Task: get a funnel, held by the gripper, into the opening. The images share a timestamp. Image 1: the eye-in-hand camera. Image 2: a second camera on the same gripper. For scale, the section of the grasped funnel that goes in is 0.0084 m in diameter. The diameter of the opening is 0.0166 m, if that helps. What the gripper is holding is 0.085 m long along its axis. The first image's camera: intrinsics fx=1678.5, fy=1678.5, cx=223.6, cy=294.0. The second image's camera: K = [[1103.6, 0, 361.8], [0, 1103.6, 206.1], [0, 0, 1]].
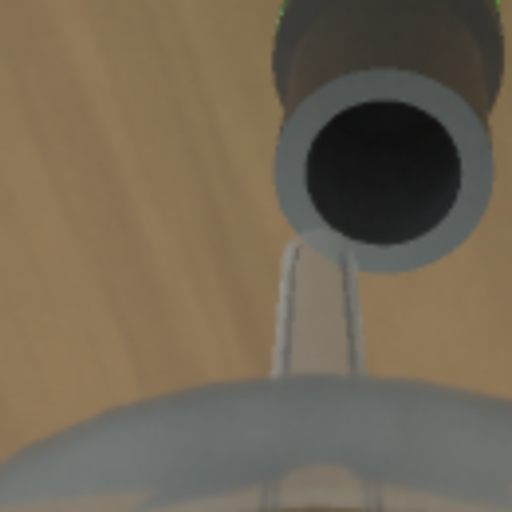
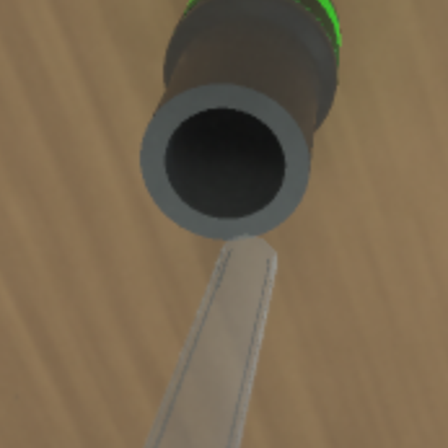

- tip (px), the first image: (318, 262)
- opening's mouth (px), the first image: (383, 174)
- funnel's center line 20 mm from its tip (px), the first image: (319, 360)
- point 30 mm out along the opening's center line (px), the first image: (378, 297)
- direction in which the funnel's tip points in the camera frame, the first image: [0.05, -0.41, 0.91]
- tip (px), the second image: (248, 260)
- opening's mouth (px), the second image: (225, 164)
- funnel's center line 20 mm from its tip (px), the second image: (219, 357)
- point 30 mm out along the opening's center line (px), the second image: (195, 268)
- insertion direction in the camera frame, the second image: [0.00, -0.42, 0.91]
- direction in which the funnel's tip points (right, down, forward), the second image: [0.05, -0.44, 0.89]
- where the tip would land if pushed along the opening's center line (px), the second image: (266, 173)
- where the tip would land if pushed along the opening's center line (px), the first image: (330, 162)

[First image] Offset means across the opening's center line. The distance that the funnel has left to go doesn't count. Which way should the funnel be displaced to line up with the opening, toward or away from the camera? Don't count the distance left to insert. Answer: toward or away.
away

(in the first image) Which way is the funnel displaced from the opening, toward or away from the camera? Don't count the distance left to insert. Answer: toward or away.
toward

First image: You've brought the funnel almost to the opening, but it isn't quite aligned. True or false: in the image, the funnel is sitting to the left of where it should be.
True

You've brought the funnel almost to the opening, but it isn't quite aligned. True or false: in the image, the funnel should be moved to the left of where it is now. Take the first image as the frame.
False

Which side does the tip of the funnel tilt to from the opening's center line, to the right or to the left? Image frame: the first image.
left

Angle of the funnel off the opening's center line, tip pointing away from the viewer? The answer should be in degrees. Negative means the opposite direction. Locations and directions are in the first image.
+1.4

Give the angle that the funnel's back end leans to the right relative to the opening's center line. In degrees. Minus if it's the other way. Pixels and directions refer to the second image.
-2.6

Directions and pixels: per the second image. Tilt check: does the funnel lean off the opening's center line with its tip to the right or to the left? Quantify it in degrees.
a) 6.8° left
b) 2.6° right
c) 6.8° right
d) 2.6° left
b
